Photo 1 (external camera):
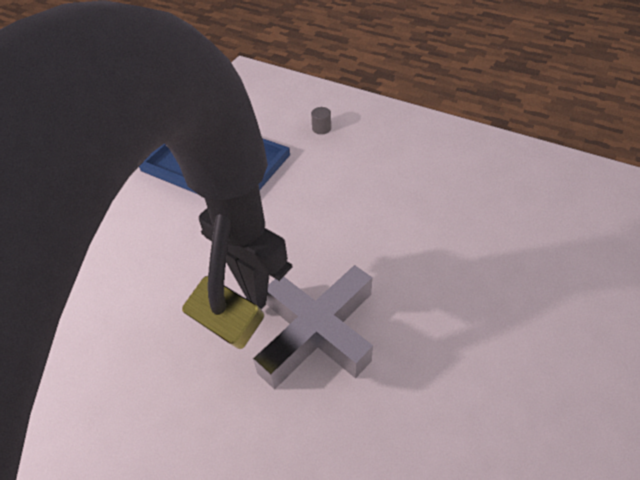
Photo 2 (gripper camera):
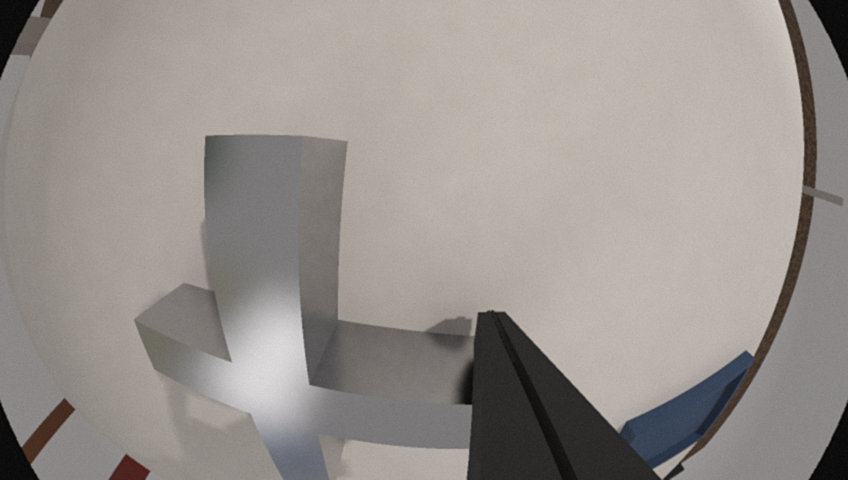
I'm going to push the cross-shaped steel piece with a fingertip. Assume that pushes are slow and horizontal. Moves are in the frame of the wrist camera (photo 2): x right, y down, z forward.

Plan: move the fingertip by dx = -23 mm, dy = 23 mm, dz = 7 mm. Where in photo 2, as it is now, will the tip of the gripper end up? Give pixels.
[421, 376]

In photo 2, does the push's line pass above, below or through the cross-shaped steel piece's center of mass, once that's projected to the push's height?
Below it

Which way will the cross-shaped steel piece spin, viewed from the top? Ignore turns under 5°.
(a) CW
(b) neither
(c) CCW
a

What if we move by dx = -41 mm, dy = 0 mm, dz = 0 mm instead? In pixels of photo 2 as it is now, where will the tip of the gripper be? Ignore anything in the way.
[366, 326]
